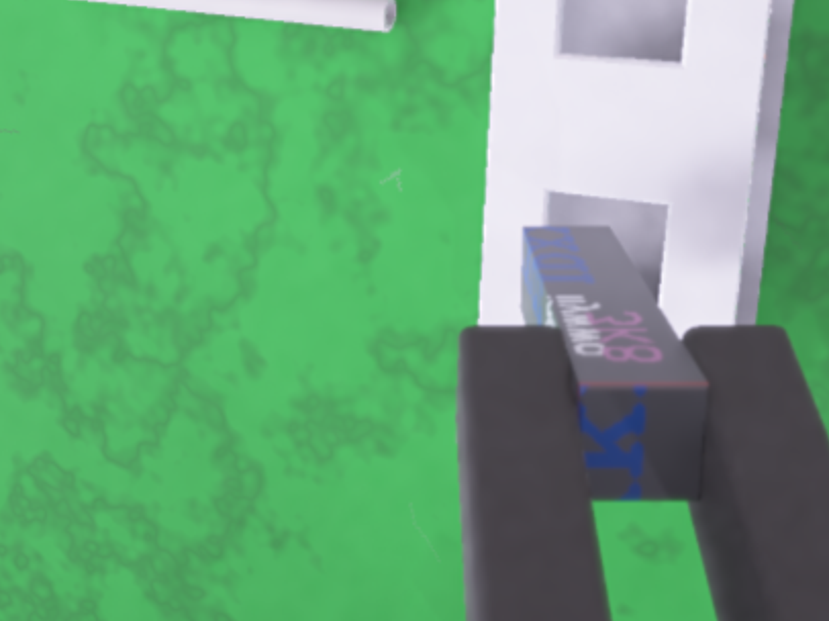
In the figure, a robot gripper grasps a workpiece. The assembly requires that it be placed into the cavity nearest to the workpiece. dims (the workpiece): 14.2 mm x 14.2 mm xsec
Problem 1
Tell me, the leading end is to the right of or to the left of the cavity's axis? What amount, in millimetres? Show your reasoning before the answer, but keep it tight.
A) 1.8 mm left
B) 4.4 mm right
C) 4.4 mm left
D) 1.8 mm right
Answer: Leading end at (563, 266), cavity at (602, 255)
Gap along the axis ≈ 11.4 mm
Pushed straight in, it lands at (577, 247)
Its miss has a component of 25.3 px to the left
Scale that way ≈ 5.77 px/mm
Offset = 25.3 / 5.77 = 4.4 mm
So: C

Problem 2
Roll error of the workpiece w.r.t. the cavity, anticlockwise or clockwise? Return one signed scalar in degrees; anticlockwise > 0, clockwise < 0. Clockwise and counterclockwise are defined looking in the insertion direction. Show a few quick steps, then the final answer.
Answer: Across its leading end, its midline runs from (520, 266) to (607, 266)
Matched to the cavity, that would run from (520, 265) to (606, 268)
So it's rolled about 2° anticlockwise
So: 2

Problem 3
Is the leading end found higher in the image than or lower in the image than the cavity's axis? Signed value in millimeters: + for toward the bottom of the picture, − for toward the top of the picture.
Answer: -1.0

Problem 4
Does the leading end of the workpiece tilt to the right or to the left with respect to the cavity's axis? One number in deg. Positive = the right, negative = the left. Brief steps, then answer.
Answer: Leading end at (563, 266)
50 mm back along its center line: (618, 392)
If it were straight, that would be at (482, 381)
The difference has a component of 132.6 px to the right
At about 8.01 px/mm, that's 132.6 / 8.01 = 16.6 mm
Its tail end leans asin(16.6 / 50) = 19° that way, so its leading end points to the left
So: -19
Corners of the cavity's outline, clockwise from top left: (547, 191), (668, 205), (657, 320), (540, 303)
